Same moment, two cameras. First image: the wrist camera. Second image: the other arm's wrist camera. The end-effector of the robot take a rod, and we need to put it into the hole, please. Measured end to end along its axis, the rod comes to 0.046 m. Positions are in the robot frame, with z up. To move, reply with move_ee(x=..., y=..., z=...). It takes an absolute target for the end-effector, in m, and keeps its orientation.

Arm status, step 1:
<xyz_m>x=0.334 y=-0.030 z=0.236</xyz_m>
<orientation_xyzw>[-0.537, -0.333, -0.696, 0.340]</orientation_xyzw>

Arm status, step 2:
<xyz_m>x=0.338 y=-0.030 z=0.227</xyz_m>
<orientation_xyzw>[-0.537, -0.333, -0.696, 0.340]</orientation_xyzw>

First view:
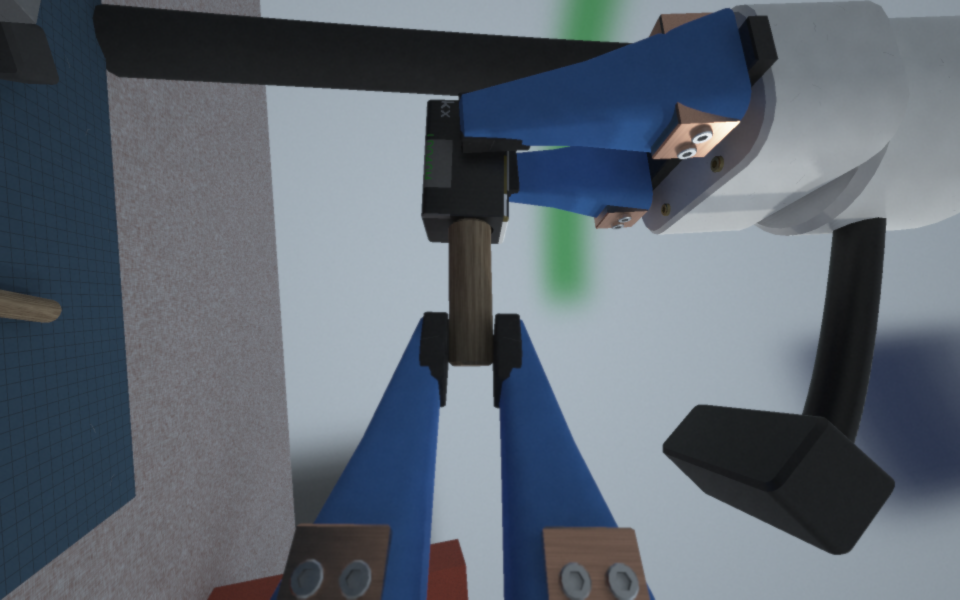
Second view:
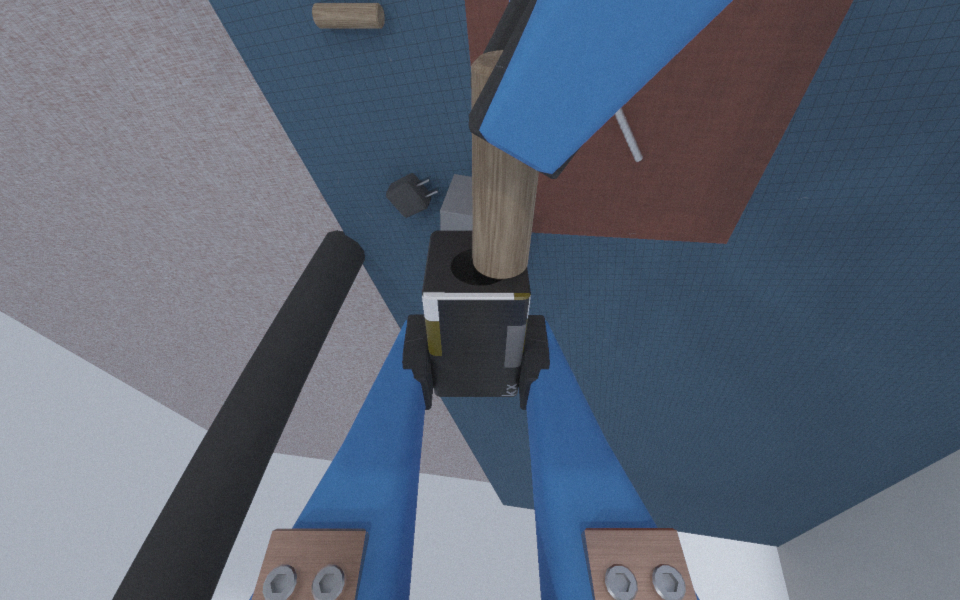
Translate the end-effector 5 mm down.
move_ee(x=0.338, y=-0.030, z=0.222)

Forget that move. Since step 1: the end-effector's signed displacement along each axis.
x=0.004 y=0.000 z=-0.009
